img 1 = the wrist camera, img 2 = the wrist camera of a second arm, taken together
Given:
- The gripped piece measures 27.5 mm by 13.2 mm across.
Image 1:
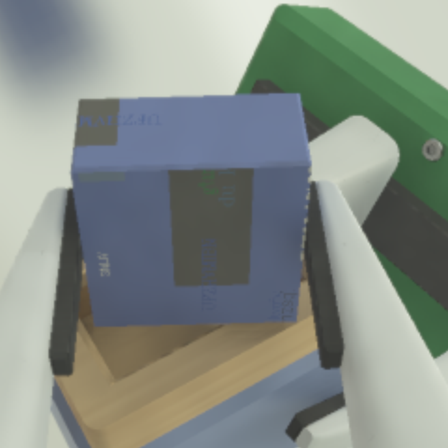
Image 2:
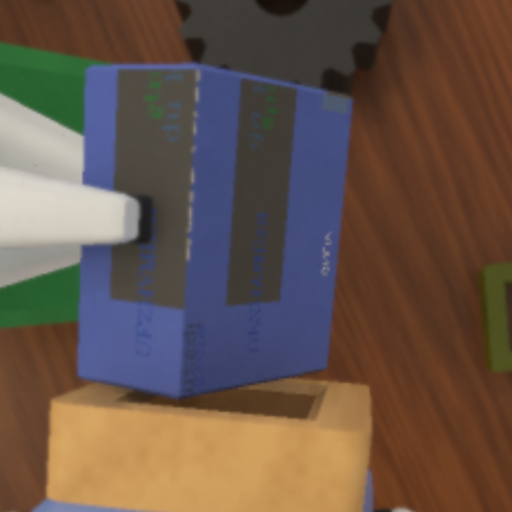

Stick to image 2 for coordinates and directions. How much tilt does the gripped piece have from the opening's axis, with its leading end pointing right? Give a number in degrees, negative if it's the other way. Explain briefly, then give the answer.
Leading end at [209, 375]
20 mm back along its center line: [221, 182]
If it were straight, that would be at [224, 183]
The difference has a component of 2.8 px left
At about 9.64 px/mm, that's 2.8 / 9.64 = 0.3 mm
Its tail end leans asin(0.3 / 20) = 1° that way, so its leading end points right
Final answer: 1
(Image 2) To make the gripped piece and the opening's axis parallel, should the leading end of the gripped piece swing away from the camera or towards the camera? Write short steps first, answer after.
If it were straight, the gripped piece would be seen about 84° from end-on
It's seen about 80° from end-on
Its tail end leans 84 - 80 = 4° towards the camera, so its leading end points away from the camera
Final answer: Towards
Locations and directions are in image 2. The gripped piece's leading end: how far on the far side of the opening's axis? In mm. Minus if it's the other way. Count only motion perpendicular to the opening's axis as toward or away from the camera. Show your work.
Image 2: leading end at [209, 375], opening at [234, 392]
Image 1: leading end at [194, 288], opening at [184, 282]
Let g be the gap along the axis, d the offset away from image 2's camera, and s the offset to the right in image 2
s ≈ -2.9 mm
In image 2 it looks 1.6 mm out along the axis: 0.99 g + 0.11 d = 1.6
In image 1 it looks 1.3 mm across the axis (right is positive): -0.87 d - 0.49 s = 1.3
Solving: g = 1.6 mm, d = 0.1 mm
Final answer: 0.1
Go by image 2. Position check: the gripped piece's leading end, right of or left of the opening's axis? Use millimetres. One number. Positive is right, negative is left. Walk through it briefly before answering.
Leading end at [209, 375], opening at [234, 392]
Gap along the axis ≈ 1.6 mm
Pushed straight in, it lands at [208, 389]
Its miss has a component of 26.3 px left
Scale that way ≈ 9.18 px/mm
Offset = 26.3 / 9.18 = 2.9 mm
Final answer: -2.9
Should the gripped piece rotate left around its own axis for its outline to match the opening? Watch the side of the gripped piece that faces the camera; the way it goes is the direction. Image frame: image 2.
No
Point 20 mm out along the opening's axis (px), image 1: [169, 187]
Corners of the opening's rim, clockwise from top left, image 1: [64, 290], [244, 202], [306, 274], [113, 375]
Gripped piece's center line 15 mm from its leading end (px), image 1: [192, 214]
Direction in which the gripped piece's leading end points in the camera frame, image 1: [0.02, 0.73, 0.68]
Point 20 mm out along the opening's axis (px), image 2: [250, 201]
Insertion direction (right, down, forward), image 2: [-0.08, 0.97, 0.23]
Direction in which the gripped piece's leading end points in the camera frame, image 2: [-0.06, 0.95, 0.30]
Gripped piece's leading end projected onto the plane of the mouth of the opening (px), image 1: [195, 295]
